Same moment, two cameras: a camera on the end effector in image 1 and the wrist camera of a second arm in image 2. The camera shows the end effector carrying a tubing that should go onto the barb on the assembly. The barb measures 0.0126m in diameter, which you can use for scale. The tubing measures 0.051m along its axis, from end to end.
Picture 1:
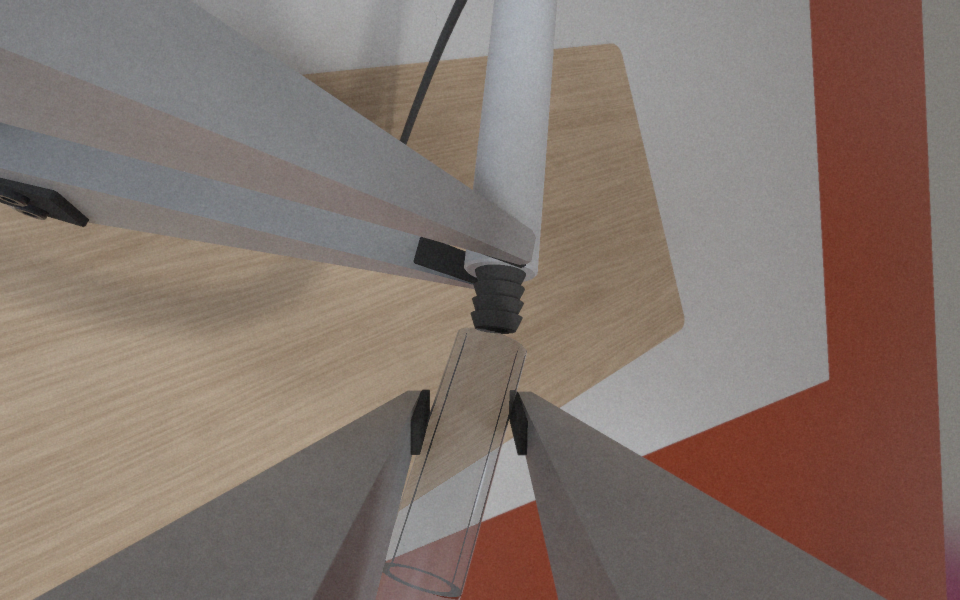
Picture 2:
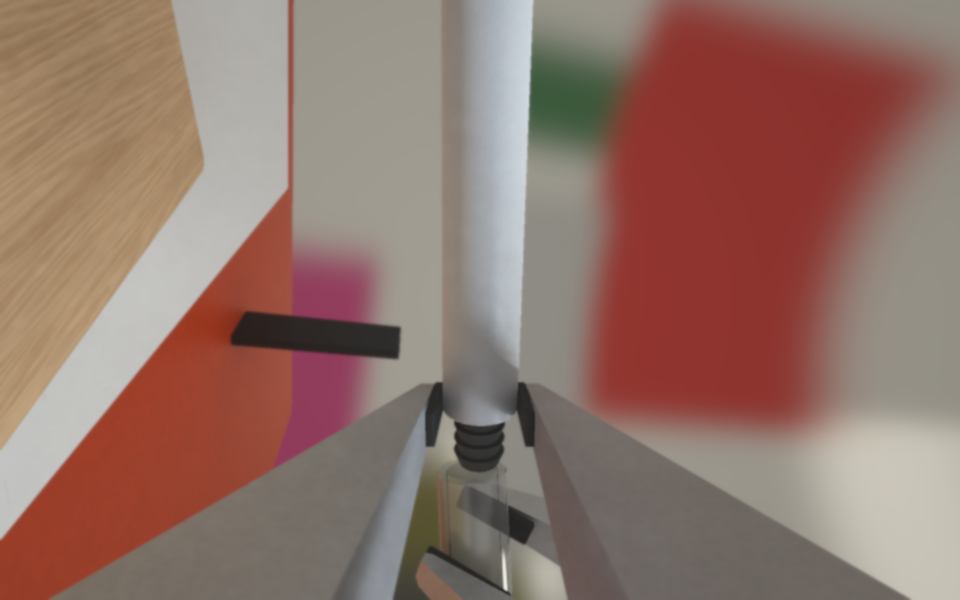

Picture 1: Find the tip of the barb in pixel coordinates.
(495, 329)
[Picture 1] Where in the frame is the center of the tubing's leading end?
(492, 342)
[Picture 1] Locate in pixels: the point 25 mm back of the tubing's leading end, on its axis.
(460, 447)
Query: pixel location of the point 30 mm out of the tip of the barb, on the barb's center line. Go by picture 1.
(482, 463)
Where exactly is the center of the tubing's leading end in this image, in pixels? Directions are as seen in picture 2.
(471, 469)
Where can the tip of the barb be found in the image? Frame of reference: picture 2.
(478, 460)
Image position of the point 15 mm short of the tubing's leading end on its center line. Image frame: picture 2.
(474, 529)
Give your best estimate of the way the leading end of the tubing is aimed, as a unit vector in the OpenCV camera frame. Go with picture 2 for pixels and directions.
[-0.04, -1.00, 0.00]
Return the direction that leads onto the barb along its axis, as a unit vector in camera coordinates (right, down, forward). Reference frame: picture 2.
[0.02, -0.97, -0.23]
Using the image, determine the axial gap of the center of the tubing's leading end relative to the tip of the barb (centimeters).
0.27 cm
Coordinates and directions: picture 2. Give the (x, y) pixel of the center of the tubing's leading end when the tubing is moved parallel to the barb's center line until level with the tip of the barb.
(471, 459)
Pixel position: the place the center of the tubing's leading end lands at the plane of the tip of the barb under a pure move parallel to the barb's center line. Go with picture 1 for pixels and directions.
(493, 330)
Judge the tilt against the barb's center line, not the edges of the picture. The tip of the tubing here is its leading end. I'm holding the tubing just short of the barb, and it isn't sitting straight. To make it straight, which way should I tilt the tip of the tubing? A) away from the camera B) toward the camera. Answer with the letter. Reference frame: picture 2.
B
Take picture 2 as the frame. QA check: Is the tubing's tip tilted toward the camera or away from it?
The tip is tilted 13° away from the camera.
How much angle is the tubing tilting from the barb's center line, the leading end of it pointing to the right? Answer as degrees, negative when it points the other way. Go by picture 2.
-3
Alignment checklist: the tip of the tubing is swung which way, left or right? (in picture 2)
left
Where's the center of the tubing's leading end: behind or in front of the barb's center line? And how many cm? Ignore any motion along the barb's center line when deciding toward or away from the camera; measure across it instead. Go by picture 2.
Behind, 0.02 cm
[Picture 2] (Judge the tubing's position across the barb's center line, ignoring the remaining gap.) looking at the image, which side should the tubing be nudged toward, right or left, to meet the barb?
right
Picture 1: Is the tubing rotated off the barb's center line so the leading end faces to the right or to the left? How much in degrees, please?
Right, 11 degrees
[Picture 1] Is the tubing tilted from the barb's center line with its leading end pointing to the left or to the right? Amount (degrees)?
Right, 11 degrees
